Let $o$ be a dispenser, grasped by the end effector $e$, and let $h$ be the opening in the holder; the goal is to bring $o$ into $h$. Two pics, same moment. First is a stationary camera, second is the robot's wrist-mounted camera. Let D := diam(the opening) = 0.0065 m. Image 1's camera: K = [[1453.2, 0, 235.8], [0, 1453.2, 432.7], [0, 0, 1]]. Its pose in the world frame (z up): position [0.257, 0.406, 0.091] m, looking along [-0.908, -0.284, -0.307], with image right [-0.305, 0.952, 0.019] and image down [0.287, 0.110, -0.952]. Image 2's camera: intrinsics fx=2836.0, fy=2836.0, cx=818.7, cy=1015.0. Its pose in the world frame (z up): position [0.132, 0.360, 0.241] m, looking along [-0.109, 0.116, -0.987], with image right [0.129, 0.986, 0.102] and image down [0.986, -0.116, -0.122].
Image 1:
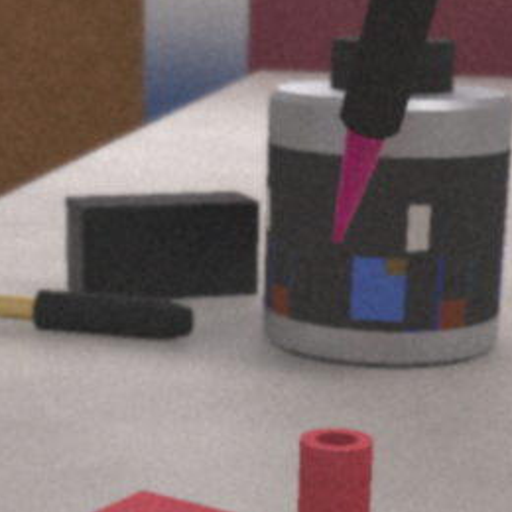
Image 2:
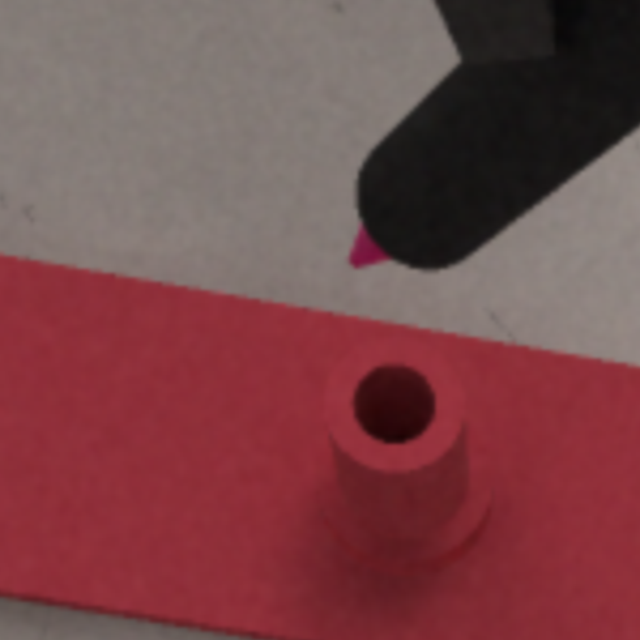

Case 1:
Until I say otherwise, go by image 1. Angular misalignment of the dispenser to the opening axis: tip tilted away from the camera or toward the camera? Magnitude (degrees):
14.8° away
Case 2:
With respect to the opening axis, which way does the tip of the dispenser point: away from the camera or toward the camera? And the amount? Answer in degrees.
14.8° away
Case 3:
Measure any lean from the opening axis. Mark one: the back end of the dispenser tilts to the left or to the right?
right
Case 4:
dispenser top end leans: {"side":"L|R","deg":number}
{"side":"R","deg":12.1}
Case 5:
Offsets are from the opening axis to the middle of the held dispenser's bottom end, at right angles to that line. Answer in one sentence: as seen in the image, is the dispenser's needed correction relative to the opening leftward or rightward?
Its needed correction is rightward.
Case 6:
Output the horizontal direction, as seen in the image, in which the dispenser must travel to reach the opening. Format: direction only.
right
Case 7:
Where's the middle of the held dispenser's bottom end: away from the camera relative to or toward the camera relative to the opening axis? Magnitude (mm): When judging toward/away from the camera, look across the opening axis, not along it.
0.3 mm away
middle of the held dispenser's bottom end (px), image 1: (336, 240)
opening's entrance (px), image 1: (336, 439)
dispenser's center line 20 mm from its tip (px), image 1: (373, 109)
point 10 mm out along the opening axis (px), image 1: (339, 374)
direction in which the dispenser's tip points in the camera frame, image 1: [-0.21, 0.82, 0.54]
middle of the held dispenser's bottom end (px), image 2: (356, 259)
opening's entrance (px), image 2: (394, 404)
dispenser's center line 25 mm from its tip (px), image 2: (453, 175)
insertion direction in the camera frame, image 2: [-0.10, 0.12, 0.99]
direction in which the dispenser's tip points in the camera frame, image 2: [-0.38, -0.04, 0.92]
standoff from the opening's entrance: 29.6 mm
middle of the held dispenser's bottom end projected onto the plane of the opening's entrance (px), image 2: (379, 405)
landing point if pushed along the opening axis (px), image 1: (329, 438)
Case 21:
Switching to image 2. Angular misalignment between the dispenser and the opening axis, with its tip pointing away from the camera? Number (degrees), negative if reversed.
12.0
